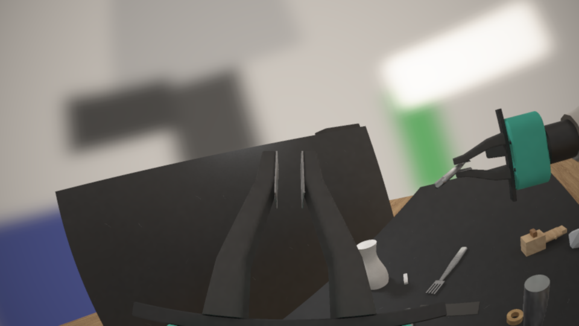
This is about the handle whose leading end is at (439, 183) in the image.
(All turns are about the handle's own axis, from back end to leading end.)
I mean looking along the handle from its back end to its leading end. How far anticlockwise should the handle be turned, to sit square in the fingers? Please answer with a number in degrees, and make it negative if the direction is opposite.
28
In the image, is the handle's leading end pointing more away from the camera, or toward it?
toward
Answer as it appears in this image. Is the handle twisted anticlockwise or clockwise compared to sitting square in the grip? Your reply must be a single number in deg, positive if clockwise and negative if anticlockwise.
-28
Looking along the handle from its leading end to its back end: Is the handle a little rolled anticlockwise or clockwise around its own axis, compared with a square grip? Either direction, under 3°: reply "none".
anticlockwise
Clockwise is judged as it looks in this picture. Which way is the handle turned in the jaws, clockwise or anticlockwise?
anticlockwise
